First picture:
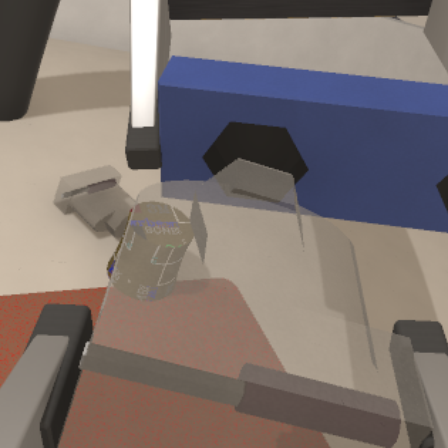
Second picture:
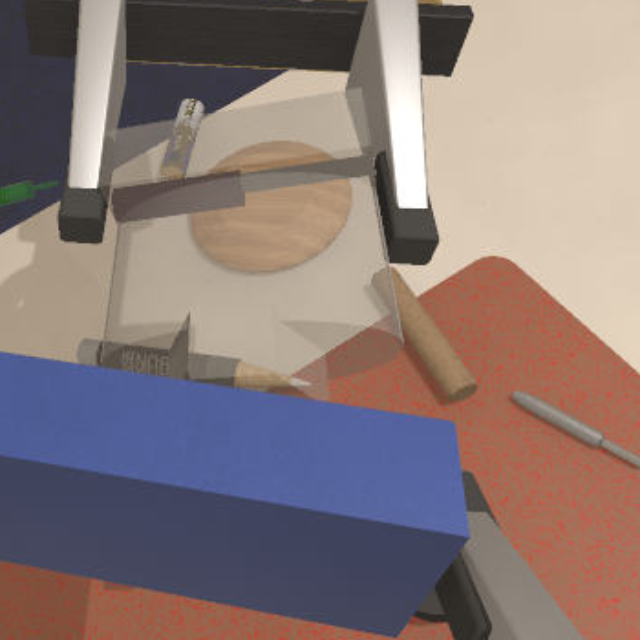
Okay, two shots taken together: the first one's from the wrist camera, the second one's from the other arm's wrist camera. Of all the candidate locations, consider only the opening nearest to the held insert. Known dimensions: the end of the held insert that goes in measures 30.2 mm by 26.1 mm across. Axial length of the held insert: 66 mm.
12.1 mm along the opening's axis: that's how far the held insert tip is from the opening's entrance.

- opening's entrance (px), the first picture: (255, 163)
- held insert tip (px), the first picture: (249, 202)
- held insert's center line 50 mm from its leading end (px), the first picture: (242, 359)
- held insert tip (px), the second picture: (245, 411)
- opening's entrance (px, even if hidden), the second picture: (242, 462)
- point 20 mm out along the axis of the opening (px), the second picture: (250, 362)
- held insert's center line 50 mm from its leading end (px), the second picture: (242, 207)
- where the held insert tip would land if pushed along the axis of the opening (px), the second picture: (239, 474)
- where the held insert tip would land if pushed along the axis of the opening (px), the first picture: (254, 175)

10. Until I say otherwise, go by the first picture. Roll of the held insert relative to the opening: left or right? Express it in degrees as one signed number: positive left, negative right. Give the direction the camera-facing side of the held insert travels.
-16

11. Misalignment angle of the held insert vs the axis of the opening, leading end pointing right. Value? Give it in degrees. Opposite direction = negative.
-5

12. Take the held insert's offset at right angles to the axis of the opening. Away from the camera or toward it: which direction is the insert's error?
Away from the camera.

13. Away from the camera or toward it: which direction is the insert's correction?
Toward the camera.

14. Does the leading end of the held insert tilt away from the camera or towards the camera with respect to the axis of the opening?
away
